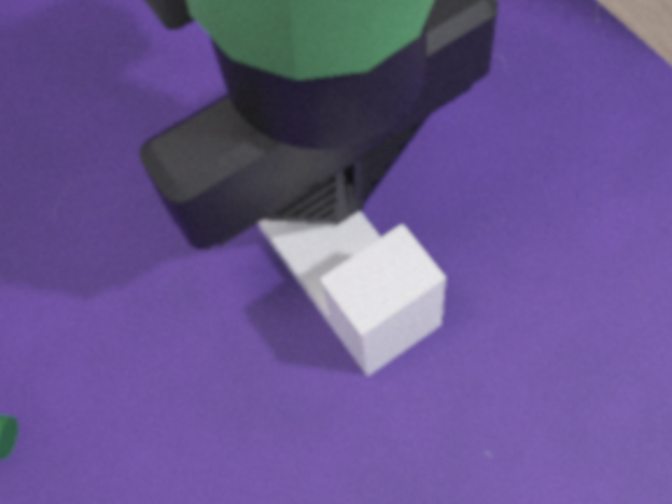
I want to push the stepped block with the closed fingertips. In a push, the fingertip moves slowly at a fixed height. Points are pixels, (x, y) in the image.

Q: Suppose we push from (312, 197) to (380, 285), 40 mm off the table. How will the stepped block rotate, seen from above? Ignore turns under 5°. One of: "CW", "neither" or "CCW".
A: neither

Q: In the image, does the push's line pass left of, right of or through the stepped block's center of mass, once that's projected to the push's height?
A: Through it

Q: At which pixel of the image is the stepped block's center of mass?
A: (367, 285)

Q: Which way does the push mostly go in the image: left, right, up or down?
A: down
